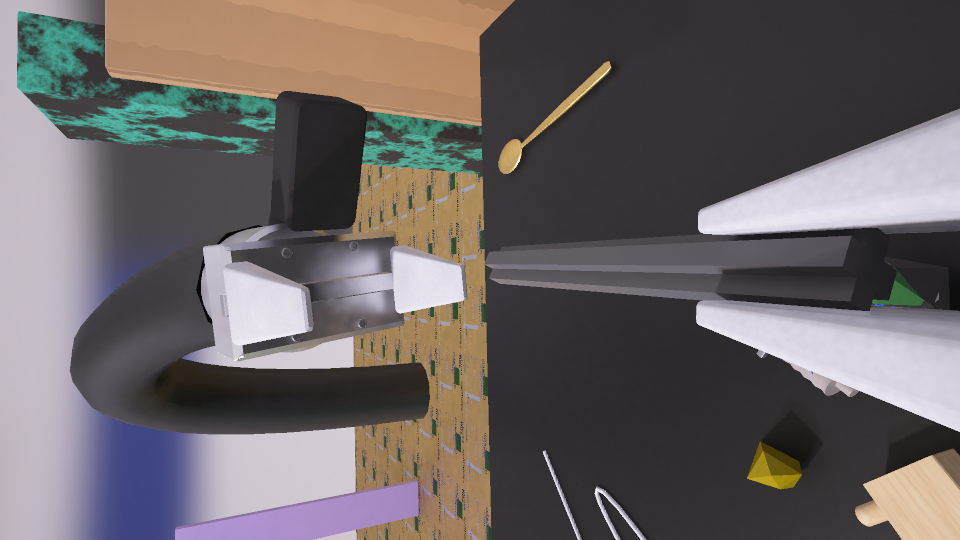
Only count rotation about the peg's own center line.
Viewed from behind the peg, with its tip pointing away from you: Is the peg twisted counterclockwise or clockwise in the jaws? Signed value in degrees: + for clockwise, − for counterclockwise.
23
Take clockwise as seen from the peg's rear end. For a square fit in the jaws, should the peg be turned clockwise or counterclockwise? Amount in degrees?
23 degrees counterclockwise
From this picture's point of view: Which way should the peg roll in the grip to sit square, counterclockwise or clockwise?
Counterclockwise
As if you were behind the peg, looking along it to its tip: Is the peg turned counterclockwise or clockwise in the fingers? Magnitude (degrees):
23 degrees clockwise
